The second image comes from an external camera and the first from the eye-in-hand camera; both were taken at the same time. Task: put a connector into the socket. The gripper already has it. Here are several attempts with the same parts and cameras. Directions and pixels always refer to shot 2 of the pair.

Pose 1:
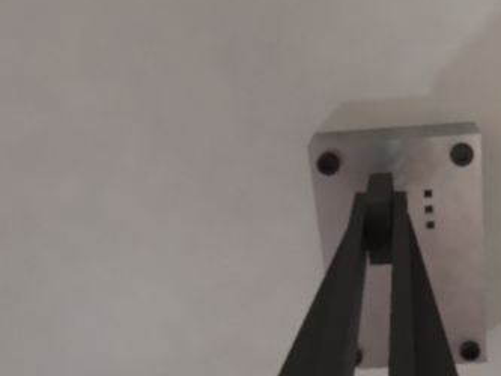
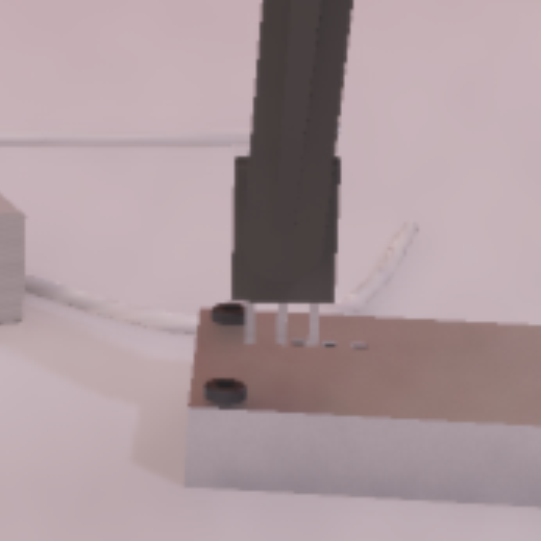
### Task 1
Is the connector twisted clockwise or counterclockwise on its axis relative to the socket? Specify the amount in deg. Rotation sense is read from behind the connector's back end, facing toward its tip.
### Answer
0 deg
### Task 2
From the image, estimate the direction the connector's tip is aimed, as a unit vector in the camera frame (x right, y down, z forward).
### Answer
[0.02, 0.88, 0.48]

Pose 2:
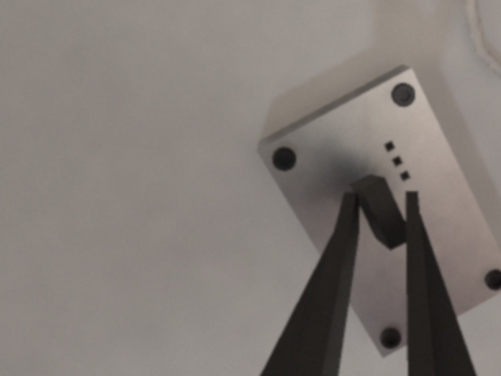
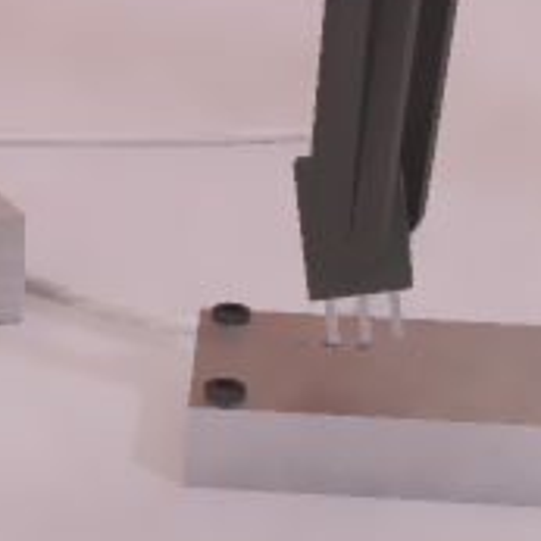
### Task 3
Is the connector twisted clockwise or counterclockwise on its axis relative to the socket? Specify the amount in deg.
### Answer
4 deg clockwise
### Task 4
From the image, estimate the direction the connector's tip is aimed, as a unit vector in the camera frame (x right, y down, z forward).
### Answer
[0.16, 0.93, 0.34]

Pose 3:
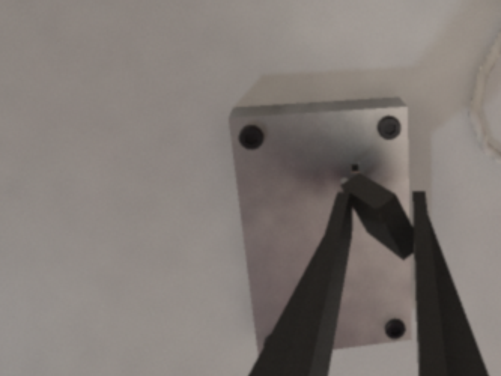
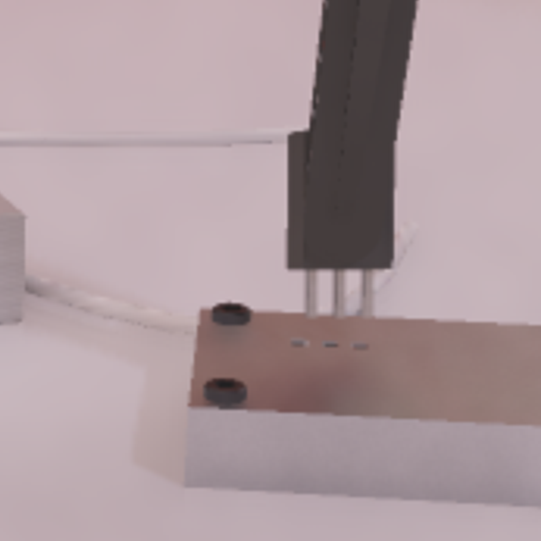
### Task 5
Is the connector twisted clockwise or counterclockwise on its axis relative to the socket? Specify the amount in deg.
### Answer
25 deg counterclockwise
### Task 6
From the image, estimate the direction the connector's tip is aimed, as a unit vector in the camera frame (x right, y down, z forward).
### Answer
[0.01, 0.98, 0.19]
